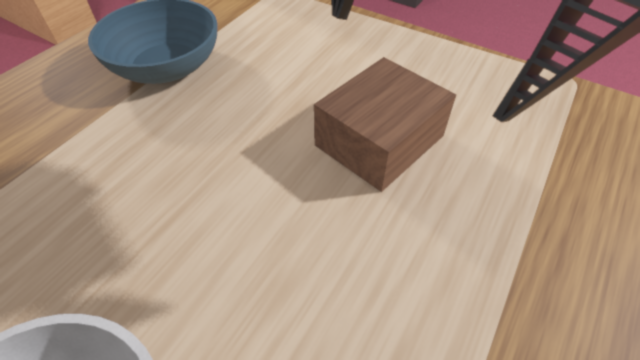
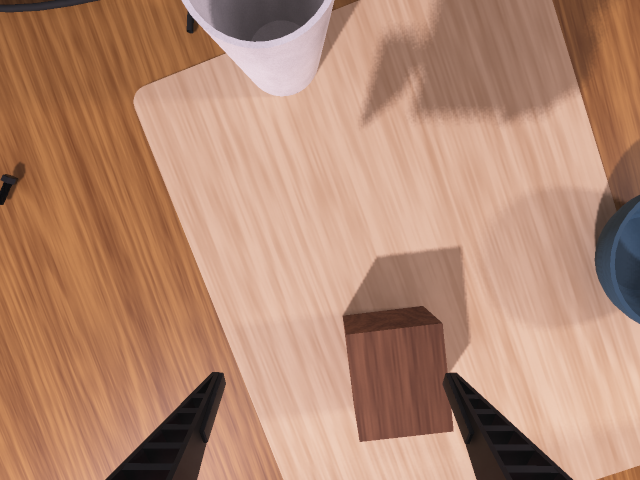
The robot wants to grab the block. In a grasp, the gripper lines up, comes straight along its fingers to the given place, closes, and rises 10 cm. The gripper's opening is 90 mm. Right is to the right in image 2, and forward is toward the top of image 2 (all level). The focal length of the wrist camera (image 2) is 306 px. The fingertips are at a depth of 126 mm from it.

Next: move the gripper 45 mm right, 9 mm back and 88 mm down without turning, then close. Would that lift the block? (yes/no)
yes

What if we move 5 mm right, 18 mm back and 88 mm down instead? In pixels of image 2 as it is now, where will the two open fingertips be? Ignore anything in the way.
(273, 336) and (401, 336)

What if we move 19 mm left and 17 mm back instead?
(181, 415) and (396, 416)
